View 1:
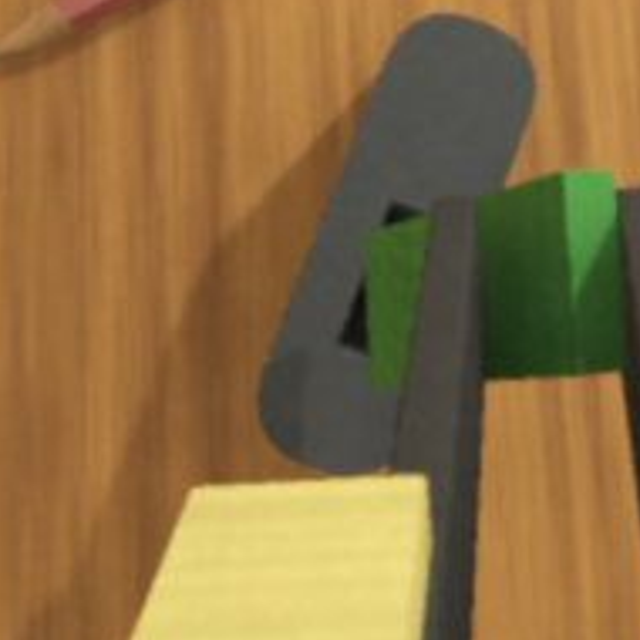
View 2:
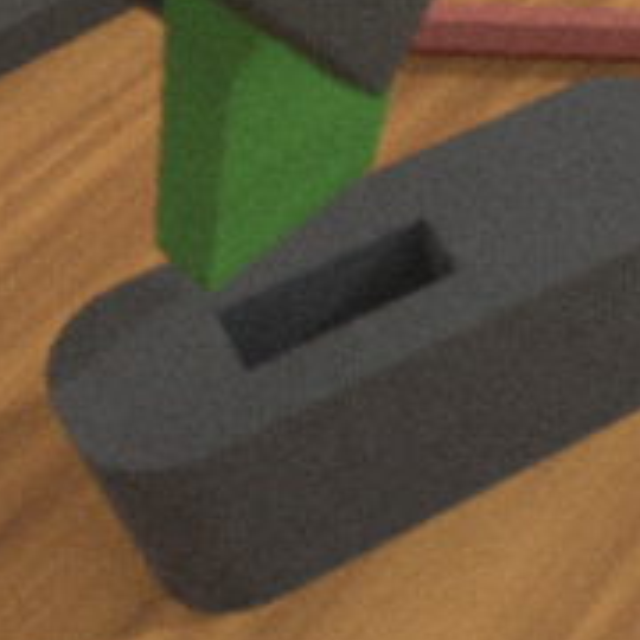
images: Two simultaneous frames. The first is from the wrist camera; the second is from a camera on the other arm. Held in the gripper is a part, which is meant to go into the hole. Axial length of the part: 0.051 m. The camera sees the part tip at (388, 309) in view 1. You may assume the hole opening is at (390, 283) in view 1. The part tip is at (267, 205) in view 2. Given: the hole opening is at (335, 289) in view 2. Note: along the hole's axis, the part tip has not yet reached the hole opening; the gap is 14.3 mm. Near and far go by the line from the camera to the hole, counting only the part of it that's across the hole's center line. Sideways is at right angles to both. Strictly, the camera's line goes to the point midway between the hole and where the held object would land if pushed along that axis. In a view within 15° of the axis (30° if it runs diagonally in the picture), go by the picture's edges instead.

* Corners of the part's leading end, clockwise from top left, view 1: (363, 234), (406, 233), (414, 384), (370, 389)
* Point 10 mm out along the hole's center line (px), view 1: (396, 284)
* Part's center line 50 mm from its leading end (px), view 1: (594, 270)
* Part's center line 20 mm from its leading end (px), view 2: (288, 70)
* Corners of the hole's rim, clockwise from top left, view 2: (213, 310), (420, 216), (456, 269), (244, 369)
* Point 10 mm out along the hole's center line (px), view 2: (313, 222)
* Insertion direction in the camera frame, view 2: [0.05, 0.64, 0.76]
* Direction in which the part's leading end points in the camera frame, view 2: [-0.29, 0.51, 0.81]
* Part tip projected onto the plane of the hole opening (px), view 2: (302, 304)
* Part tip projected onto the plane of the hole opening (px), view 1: (381, 305)
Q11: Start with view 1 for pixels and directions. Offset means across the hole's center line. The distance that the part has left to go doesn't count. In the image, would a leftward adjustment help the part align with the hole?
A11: No
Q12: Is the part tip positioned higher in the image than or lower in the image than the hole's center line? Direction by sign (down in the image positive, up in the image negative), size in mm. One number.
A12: 3.2
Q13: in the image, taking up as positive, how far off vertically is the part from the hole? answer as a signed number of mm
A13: -3.2 mm
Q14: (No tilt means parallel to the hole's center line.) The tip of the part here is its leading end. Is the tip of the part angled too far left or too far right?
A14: Too far left
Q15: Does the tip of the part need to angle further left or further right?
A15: Further right
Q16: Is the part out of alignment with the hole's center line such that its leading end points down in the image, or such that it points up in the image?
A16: Down
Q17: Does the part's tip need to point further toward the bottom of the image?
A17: No
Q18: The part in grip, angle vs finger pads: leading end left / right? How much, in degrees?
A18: Left, 32 deg
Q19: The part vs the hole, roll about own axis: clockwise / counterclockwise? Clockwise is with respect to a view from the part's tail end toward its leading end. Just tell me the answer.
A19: Counterclockwise
